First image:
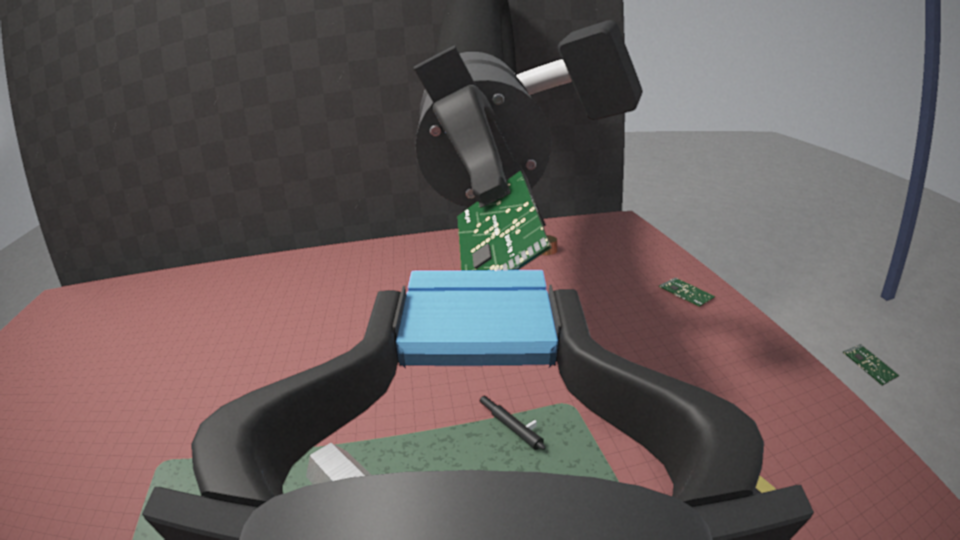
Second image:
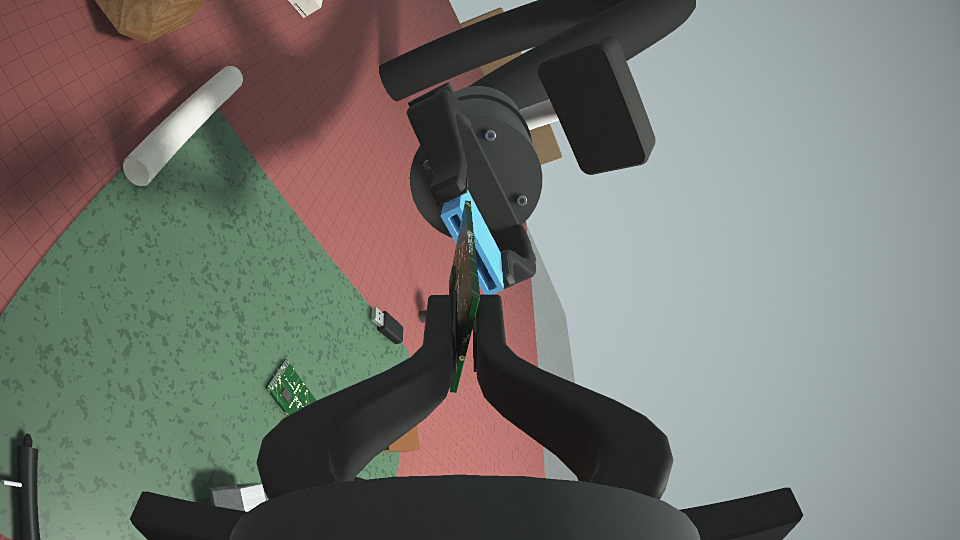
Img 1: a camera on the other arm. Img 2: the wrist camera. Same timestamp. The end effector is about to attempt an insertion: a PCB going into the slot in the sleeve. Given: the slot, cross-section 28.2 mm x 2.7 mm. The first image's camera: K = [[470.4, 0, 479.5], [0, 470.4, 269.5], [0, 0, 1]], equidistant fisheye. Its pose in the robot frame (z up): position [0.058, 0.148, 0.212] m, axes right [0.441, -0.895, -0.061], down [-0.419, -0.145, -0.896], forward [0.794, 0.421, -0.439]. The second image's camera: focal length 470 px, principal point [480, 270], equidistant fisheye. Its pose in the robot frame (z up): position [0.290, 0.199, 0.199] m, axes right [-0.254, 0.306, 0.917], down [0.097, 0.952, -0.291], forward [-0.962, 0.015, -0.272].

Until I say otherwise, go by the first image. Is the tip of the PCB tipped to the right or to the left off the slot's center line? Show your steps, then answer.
Tip at [506, 275]
30 mm back along its center line: [495, 220]
If it were straight, that would be at [501, 223]
The difference has a component of 6.3 px to the left
At about 3.24 px/mm, that's 6.3 / 3.24 = 1.9 mm
Its rear end leans asin(1.9 / 30) = 4° that way, so its tip points to the right
So: Right
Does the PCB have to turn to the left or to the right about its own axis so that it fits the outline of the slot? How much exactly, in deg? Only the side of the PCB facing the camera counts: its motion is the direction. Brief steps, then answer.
Across its tip, its midline runs from [464, 303] to [550, 246]
Matched to the slot, that would run from [453, 278] to [558, 273]
So it's rolled about 37° to the left
So: 37° right
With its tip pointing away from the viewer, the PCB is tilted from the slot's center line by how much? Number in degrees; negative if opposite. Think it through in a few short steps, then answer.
Tip at [506, 275]
30 mm back along its center line: [495, 220]
If it were straight, that would be at [501, 223]
The difference has a component of 3.0 px toward the viewer
At about 2.91 px/mm, that's 3.0 / 2.91 = 1.0 mm
Its rear end leans asin(1.0 / 30) = 2° that way, so its tip points away from the viewer
So: 2
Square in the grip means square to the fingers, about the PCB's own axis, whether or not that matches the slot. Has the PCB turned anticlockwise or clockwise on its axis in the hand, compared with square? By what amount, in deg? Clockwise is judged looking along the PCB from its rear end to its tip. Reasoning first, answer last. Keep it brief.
Across its tip, its midline runs from [464, 303] to [550, 246]
Square in the fingers, that would run from [459, 296] to [554, 253]
So it's rolled about 11° clockwise
So: 11° clockwise
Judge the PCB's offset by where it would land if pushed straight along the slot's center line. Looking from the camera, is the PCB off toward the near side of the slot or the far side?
Far side
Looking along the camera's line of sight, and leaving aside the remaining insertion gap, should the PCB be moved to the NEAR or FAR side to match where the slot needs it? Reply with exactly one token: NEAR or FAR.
NEAR
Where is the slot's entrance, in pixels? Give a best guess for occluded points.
[477, 282]
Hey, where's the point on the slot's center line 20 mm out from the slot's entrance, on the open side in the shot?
[477, 243]
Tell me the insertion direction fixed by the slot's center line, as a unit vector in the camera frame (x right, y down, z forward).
[0.00, 0.53, -0.85]
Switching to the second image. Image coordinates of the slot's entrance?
[473, 253]
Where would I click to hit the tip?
[459, 241]
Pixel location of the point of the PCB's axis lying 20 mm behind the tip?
[460, 276]
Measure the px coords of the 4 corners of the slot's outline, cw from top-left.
[448, 217], [456, 214], [496, 287], [488, 290]
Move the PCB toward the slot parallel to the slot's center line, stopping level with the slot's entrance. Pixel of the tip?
[460, 235]
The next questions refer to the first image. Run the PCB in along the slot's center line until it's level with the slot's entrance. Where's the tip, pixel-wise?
[507, 285]
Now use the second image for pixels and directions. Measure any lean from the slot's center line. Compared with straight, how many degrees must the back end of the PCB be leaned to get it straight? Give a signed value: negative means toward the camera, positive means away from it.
-2°
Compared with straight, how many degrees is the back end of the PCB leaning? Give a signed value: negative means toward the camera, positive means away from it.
+2°
